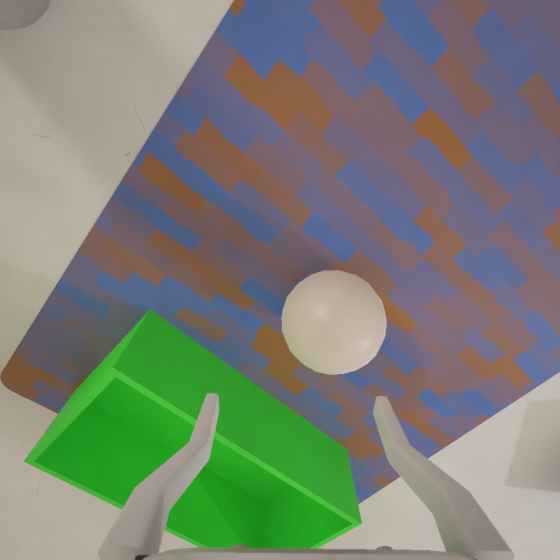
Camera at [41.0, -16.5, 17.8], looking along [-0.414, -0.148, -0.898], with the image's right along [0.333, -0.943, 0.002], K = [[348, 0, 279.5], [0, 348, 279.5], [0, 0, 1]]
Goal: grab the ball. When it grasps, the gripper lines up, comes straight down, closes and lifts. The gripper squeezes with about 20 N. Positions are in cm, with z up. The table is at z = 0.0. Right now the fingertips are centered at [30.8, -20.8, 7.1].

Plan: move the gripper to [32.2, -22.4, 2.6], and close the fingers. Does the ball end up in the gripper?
Yes.

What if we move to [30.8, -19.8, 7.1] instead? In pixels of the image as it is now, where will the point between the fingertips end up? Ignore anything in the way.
[272, 398]

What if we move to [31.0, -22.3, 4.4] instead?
[325, 367]

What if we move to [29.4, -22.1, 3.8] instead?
[307, 382]

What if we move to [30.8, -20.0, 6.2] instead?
[277, 384]

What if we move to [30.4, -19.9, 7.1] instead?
[273, 405]

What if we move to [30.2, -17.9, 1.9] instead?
[238, 328]

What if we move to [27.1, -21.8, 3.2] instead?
[286, 402]
